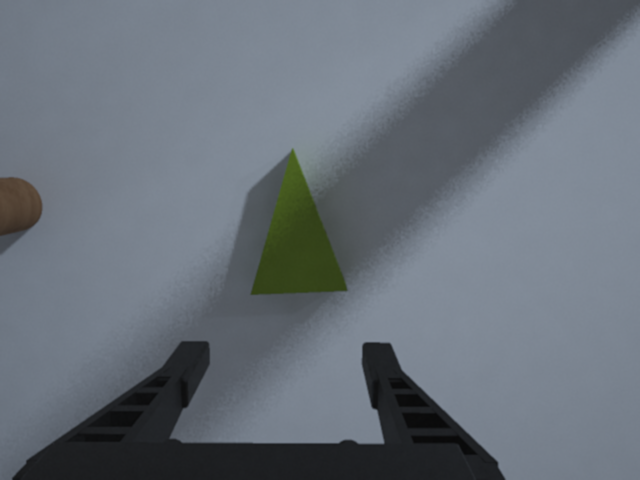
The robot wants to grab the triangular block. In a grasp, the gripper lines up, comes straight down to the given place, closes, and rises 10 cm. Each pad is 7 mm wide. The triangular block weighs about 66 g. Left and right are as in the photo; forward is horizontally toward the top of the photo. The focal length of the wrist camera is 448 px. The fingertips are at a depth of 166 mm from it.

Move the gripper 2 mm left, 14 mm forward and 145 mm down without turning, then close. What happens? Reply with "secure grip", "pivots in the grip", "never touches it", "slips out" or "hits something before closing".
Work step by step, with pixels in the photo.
Open fingertips: [255, 243] and [337, 244]
Their height above the table: 14 mm
Way in: clear.
The fingers overlap it by 9 mm from their tips.
Width at the pads: 46 mm
Once gripped, the pads press on it about 20° from head-on.
Weight: about 66 g
Center of mass: [297, 243], 1 mm horizontally from the middle of where it's gripped
The pads can hold that.
Answer: secure grip

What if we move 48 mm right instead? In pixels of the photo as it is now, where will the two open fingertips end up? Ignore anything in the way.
[340, 352] and [490, 353]
